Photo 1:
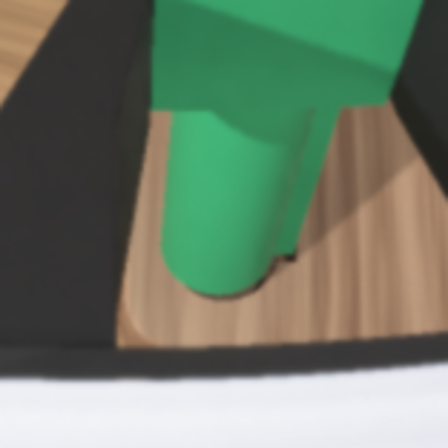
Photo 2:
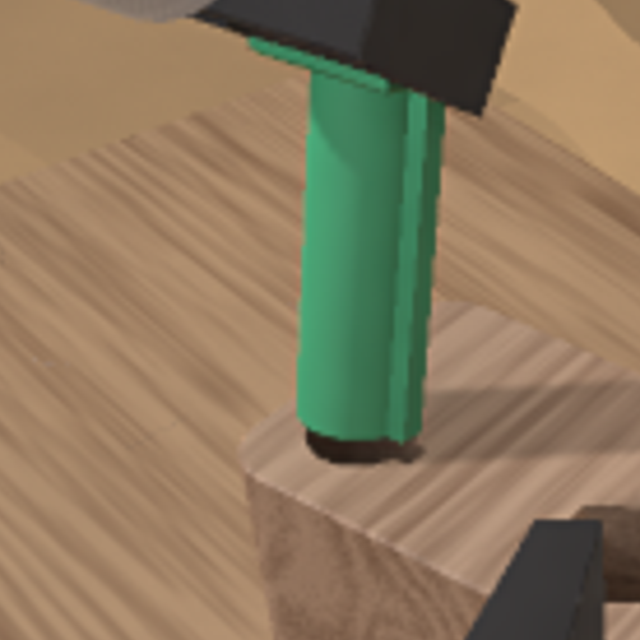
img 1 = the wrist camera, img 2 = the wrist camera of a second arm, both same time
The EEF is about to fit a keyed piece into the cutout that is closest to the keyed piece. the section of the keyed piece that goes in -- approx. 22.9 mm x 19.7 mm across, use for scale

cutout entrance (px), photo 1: (223, 246)
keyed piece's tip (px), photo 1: (216, 245)
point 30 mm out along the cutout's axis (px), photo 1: (247, 211)
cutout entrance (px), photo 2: (361, 430)
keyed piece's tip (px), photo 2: (352, 417)
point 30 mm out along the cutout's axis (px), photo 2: (343, 293)
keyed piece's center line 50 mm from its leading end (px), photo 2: (368, 147)
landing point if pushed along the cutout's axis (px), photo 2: (354, 428)
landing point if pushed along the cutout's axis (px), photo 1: (215, 247)

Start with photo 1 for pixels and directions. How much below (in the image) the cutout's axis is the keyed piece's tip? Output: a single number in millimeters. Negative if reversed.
0

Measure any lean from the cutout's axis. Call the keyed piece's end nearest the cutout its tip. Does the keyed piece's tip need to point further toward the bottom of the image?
No

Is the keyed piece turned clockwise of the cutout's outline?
No.

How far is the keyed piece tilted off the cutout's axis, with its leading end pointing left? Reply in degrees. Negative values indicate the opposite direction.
-1.1

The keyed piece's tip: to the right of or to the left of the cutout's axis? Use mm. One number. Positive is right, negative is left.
-2

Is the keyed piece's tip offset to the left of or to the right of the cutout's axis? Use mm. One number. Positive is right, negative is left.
-2

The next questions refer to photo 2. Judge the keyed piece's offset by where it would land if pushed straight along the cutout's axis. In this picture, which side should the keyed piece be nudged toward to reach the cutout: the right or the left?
It should be nudged toward the right.

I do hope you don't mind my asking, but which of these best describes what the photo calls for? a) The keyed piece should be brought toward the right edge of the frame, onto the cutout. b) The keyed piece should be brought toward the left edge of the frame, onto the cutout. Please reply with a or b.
a

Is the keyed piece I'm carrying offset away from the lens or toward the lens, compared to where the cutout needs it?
It's offset away from the lens.
